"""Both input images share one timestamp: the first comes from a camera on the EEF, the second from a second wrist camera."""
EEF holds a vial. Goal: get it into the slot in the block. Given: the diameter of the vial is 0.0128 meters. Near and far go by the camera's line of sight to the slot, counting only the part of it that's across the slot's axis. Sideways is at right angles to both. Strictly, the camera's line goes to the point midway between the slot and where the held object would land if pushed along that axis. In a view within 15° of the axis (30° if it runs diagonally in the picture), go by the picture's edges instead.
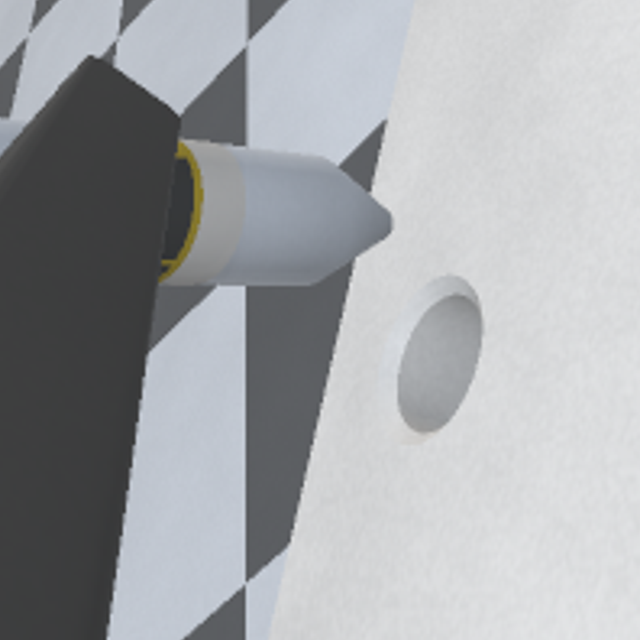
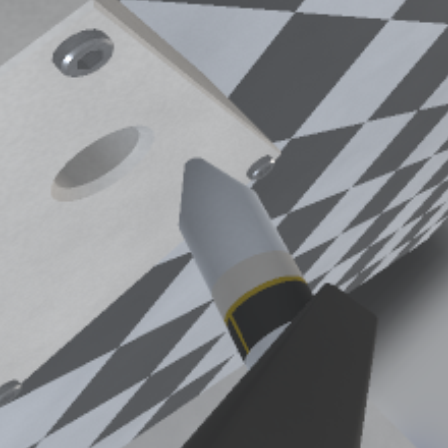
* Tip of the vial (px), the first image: (382,224)
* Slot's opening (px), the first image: (428,357)
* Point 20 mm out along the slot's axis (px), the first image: (267,290)
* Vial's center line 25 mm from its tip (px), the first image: (205,212)
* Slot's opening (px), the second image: (105,163)
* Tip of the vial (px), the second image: (194,163)
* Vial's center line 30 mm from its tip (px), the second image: (264,299)
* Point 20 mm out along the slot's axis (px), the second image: (194,254)
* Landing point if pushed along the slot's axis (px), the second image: (178,147)
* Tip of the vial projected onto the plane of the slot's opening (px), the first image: (409,237)
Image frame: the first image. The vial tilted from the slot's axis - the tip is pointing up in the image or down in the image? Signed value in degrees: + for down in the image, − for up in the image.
-14
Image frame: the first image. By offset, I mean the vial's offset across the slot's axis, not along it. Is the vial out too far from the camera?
Yes
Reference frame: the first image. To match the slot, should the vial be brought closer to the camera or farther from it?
Closer
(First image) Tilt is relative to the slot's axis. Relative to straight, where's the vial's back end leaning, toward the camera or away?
It's leaning toward the camera.
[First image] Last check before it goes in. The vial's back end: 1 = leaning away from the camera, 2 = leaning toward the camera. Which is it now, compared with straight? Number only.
2
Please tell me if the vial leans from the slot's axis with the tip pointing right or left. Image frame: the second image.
Right
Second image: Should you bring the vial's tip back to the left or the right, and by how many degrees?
The left, 13°
